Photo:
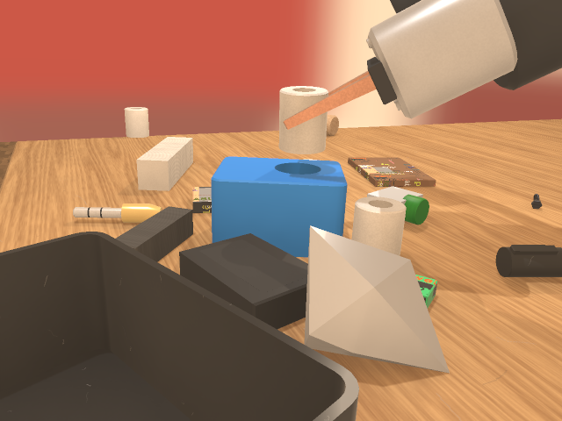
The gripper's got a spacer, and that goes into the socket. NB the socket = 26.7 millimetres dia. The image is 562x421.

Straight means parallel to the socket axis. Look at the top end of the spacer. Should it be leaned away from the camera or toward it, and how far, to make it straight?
Away from the camera, 5 degrees
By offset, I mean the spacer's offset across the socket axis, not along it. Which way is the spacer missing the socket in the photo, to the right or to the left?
It's missing it to the right.
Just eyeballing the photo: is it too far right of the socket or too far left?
It's too far right.
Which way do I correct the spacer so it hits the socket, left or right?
left
